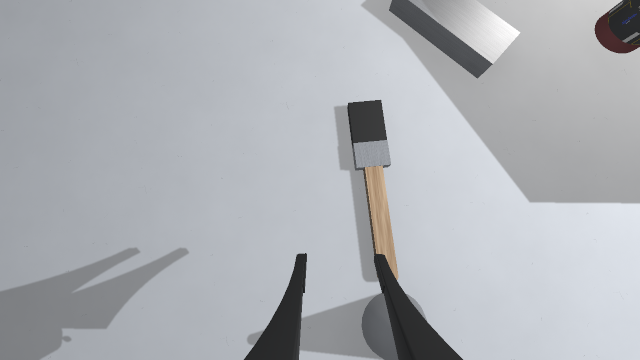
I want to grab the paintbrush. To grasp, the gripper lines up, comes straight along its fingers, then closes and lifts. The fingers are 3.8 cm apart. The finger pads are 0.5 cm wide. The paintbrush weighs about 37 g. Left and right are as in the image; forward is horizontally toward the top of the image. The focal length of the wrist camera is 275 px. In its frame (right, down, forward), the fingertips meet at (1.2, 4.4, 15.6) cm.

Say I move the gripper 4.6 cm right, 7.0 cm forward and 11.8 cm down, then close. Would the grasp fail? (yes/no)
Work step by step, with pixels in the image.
Open fingertips: (356, 175) and (393, 175)
Their height above the table: 0.5 cm
Way in: clear.
The fingers overlap it by 1.0 cm from their tips.
Width at the pads: 1.8 cm
Once gripped, the pads press on it about 5° from head-on.
Weight: about 37 g
Center of mass: (373, 174)
The pads can hold that.
Answer: no
